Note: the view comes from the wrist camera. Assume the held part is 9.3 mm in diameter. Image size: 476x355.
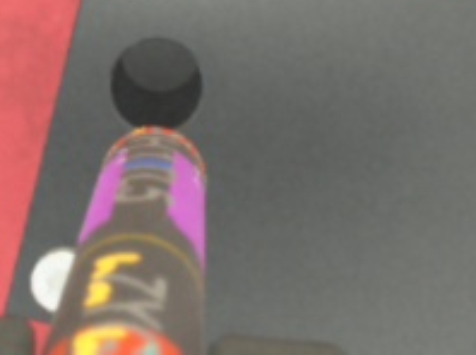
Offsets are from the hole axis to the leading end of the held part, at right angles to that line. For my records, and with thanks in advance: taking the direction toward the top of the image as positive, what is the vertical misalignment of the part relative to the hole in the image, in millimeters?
-3 mm
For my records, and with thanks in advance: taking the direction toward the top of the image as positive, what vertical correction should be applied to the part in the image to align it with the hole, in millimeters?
+3 mm
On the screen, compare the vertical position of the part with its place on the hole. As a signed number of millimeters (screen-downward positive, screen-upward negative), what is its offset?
+3 mm
